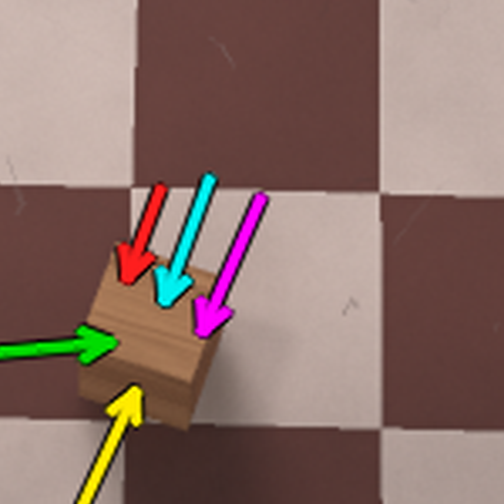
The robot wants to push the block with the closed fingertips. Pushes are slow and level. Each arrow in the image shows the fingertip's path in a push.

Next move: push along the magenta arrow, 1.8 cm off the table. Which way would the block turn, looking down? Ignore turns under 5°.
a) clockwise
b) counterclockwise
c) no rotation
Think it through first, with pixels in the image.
The push goes from (260, 198) to (202, 331).
In the image, it goes mostly down.
The center of mass is at (152, 337). Projected to the push's height, it's at (152, 330).
The push's line passes right of the center of mass.
Pushing down, right of the center of mass, turns it clockwise.
Answer: a
